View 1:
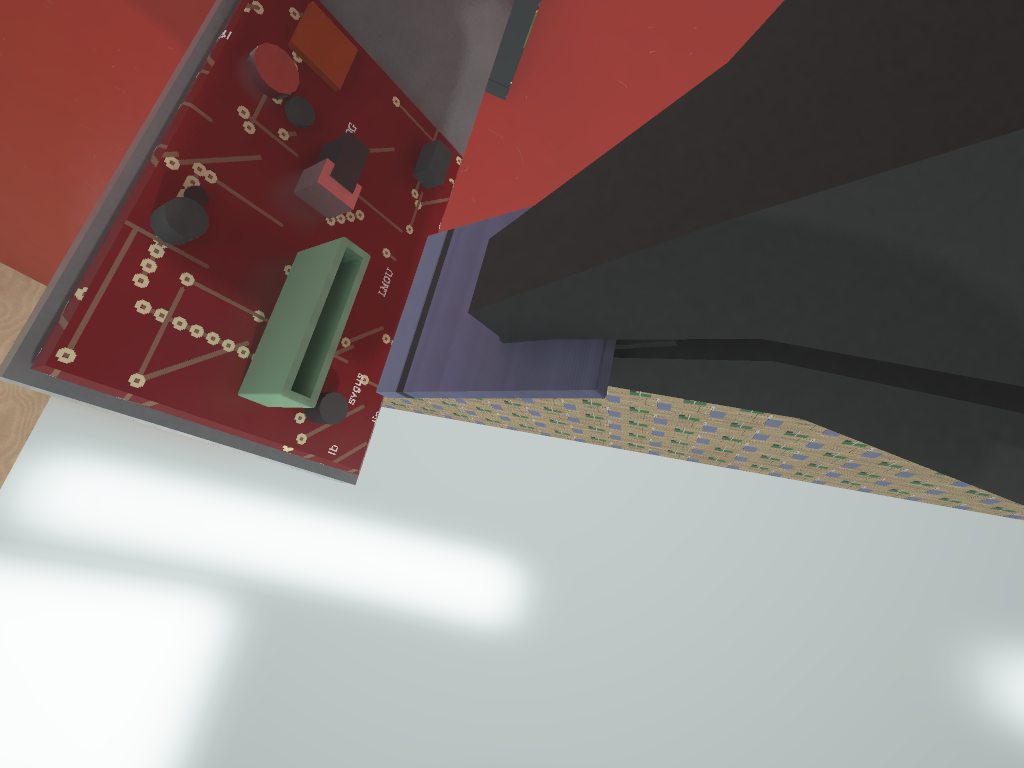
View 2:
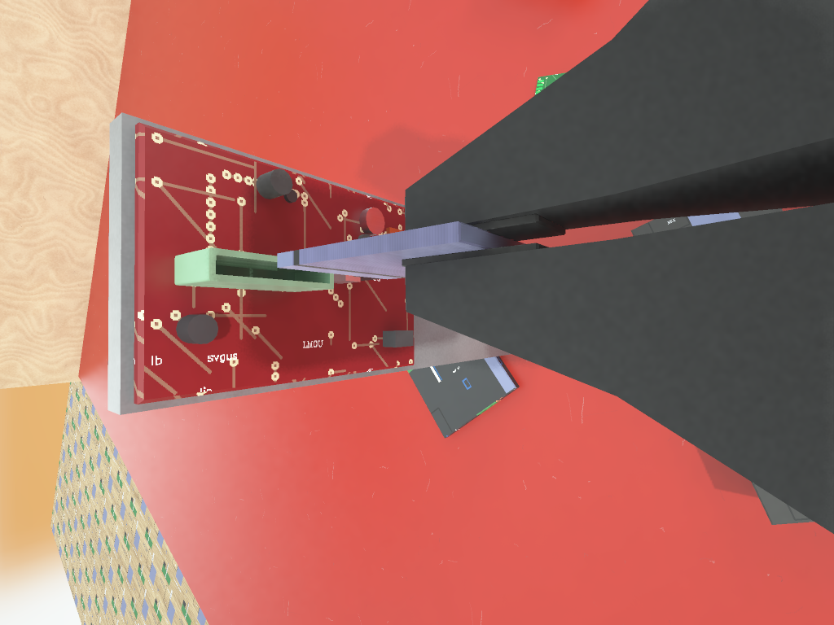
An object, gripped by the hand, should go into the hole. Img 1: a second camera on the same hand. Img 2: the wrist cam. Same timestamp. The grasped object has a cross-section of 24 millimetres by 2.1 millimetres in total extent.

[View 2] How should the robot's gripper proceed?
Move the object 0.9 mm up in the image and 0.6 mm away from the camera. Then guide it straight in.
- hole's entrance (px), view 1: (329, 319)
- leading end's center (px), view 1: (408, 313)
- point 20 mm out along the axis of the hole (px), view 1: (414, 305)
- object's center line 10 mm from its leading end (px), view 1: (460, 305)
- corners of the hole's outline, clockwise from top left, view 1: (346, 246), (363, 258), (310, 398), (290, 390)
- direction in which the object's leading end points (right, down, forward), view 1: [-0.78, 0.02, 0.62]
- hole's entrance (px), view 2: (279, 270)
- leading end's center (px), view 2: (338, 268)
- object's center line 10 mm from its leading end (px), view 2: (381, 263)
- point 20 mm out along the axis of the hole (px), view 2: (348, 261)
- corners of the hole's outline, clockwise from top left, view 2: (216, 254), (329, 268), (329, 283), (216, 274)
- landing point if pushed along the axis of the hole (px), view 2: (277, 275)
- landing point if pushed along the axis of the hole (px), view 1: (333, 325)
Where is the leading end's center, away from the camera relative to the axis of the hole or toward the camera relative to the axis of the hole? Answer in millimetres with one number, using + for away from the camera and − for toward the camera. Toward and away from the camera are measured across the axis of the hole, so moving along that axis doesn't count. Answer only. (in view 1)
0.5
